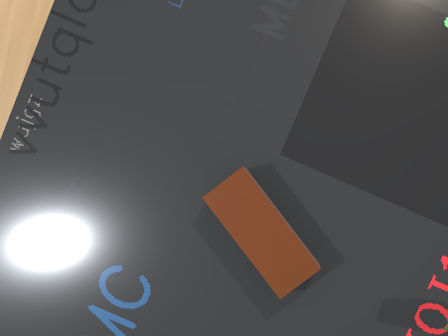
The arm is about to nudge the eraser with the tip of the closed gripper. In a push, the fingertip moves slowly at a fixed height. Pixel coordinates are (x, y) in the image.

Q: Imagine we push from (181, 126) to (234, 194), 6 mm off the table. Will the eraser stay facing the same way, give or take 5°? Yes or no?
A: Yes
